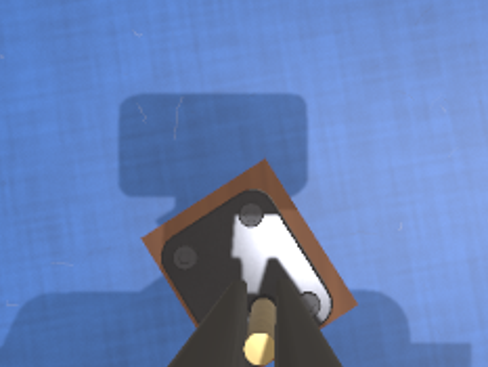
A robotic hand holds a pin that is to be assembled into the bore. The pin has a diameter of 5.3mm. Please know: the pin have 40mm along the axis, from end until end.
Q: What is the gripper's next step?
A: It's lined up and straight, so push it straight in.

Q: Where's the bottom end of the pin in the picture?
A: [263, 310]

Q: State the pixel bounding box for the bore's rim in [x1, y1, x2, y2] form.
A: [250, 296, 277, 323]

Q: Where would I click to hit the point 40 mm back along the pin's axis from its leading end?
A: [260, 349]

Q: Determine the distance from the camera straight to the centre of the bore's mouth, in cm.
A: 18.1 cm

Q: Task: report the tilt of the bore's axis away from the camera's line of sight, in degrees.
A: 9°

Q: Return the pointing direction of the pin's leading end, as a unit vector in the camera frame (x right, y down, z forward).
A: [-0.01, 0.09, 1.00]

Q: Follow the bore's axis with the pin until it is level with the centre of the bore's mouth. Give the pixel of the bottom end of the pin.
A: [263, 309]
